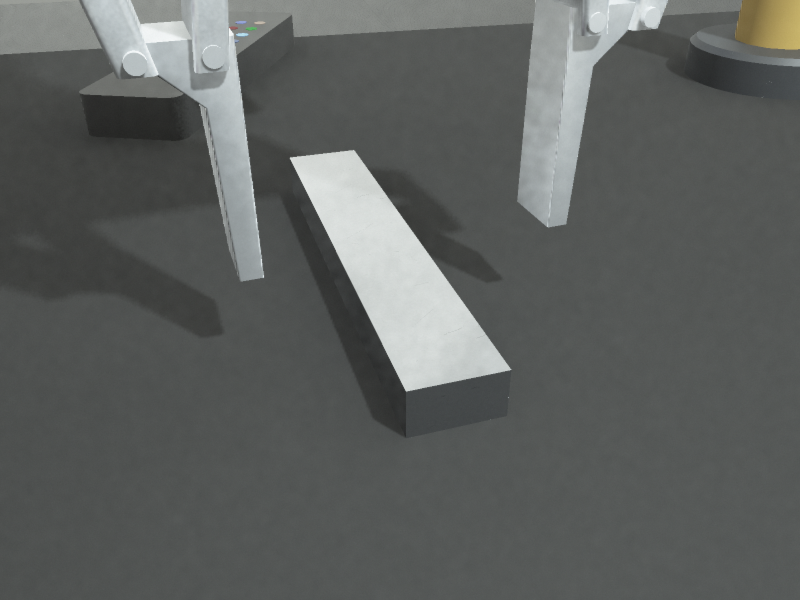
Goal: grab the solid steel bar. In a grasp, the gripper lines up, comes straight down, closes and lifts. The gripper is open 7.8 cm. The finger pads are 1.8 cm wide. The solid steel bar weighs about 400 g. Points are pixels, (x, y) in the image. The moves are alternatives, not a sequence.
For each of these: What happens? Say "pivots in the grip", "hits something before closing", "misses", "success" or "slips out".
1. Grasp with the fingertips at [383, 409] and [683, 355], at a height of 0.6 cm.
pivots in the grip
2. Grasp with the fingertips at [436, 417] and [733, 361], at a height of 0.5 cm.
hits something before closing
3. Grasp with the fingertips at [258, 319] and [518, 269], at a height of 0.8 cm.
success
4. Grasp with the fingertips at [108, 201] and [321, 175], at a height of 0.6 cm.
hits something before closing
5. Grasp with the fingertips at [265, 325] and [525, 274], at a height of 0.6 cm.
success
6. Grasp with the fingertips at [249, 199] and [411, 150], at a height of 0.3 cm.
slips out
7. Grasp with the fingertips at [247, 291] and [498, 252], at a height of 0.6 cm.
success
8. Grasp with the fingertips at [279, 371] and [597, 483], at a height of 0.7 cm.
slips out
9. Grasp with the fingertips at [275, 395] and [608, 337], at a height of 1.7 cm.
misses
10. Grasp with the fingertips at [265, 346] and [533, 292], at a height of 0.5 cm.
success
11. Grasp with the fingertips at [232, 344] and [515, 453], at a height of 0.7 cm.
slips out
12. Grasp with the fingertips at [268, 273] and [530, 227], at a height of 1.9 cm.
misses
